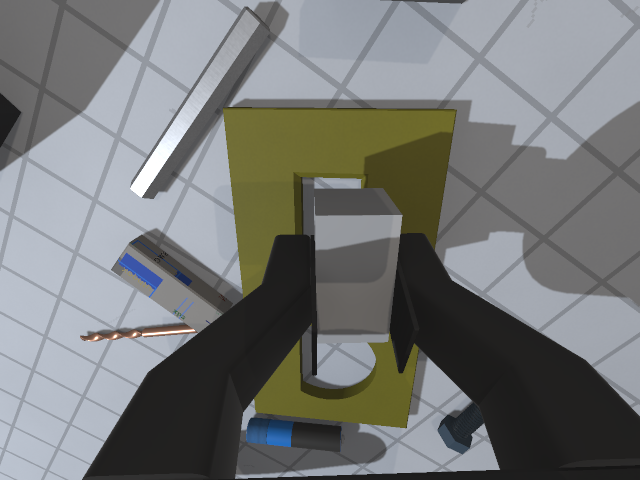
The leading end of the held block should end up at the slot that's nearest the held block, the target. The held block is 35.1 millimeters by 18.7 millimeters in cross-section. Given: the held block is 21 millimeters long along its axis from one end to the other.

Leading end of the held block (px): [346, 246]
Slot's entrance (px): [329, 232]
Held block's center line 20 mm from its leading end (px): [354, 283]
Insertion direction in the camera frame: [0.11, -0.40, 0.91]
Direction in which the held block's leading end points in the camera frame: [-0.03, -0.42, 0.91]
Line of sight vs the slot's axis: 23°
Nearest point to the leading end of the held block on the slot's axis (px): [325, 250]
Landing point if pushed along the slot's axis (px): [348, 228]
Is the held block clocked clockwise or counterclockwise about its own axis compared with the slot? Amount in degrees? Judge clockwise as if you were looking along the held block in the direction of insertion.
0°
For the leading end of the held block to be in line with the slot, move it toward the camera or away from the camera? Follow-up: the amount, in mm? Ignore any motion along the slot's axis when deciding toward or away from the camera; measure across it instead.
Away, 2.4 mm
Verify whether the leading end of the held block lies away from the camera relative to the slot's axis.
No
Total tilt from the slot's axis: 9°
